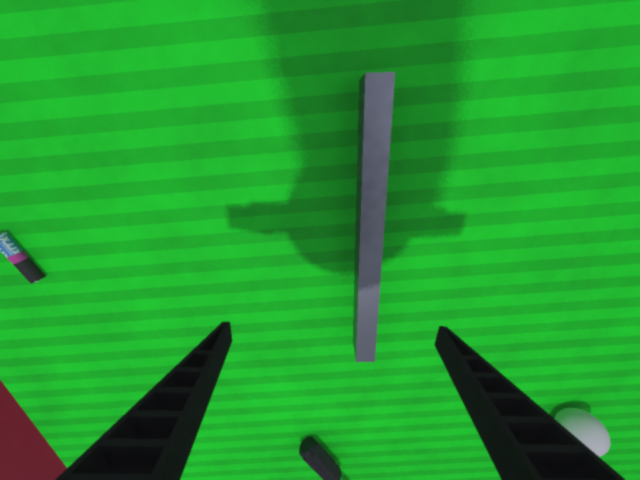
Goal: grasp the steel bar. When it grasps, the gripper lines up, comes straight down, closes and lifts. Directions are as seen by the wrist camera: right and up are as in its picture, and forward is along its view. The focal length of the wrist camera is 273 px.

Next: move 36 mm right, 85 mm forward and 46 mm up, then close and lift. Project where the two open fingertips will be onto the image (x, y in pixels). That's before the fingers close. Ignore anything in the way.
(315, 232) and (436, 235)

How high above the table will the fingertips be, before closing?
12 mm

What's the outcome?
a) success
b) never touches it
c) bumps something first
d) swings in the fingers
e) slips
a

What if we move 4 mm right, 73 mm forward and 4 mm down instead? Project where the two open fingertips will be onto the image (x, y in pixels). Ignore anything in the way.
(270, 303) and (398, 306)
